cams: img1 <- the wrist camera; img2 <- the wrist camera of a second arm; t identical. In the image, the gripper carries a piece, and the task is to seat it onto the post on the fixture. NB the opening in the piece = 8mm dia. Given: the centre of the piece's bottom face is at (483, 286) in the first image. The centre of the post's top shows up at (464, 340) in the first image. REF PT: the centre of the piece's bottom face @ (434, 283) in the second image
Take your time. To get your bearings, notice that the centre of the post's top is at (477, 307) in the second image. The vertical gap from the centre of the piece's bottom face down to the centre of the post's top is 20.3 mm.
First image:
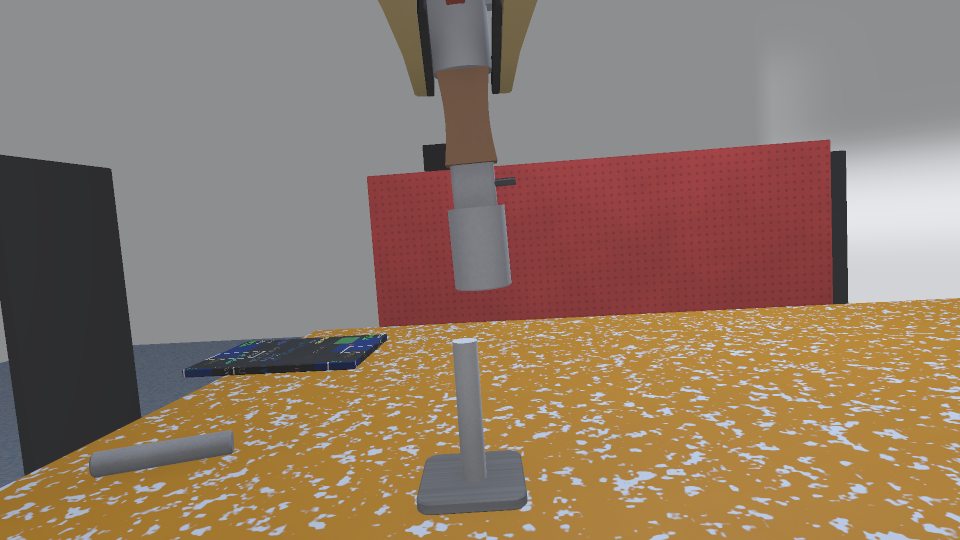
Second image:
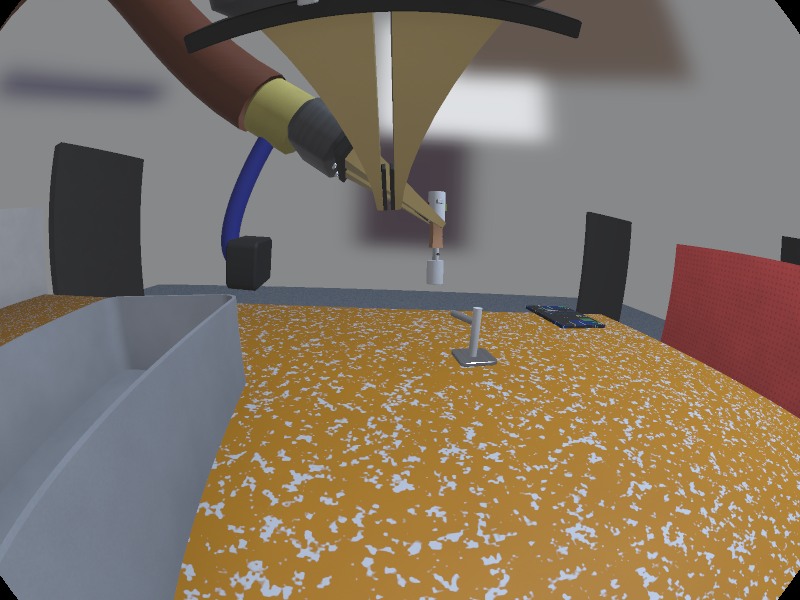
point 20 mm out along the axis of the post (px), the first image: (459, 273)
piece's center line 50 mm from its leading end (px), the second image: (436, 216)
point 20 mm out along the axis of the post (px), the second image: (480, 284)
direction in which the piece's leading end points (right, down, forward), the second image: [-0.02, 0.98, 0.20]
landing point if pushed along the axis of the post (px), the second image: (432, 309)
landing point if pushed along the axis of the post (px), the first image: (489, 375)

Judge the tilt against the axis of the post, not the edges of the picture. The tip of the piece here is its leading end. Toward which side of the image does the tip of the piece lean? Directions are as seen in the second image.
Right

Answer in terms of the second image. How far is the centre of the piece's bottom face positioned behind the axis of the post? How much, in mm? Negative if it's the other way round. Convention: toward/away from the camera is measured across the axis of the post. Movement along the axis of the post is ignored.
-20.5

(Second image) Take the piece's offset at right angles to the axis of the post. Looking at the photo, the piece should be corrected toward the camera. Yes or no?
No

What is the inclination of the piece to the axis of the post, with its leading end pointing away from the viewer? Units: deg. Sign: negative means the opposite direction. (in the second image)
-1

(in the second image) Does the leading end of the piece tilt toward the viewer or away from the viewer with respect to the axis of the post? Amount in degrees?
toward, 1°

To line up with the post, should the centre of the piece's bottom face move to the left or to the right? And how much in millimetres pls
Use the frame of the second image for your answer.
right, 35.7 mm

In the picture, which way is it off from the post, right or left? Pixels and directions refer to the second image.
left
